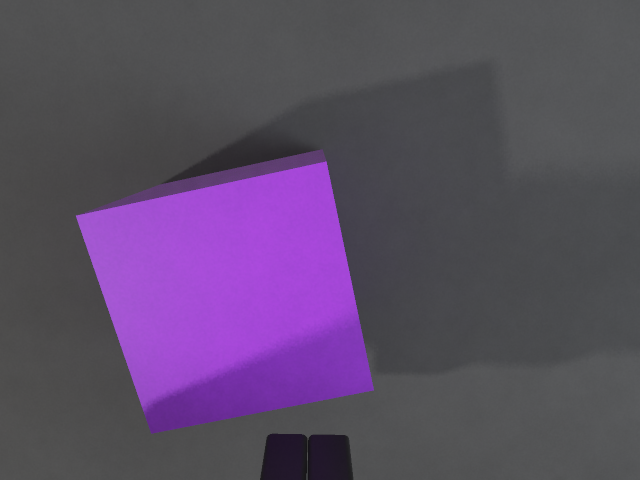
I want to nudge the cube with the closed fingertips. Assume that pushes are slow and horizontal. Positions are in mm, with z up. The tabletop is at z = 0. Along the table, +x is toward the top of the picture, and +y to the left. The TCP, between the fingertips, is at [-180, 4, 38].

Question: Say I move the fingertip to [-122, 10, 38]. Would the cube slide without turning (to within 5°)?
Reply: No

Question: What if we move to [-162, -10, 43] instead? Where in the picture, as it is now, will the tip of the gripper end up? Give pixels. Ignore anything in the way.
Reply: [360, 412]
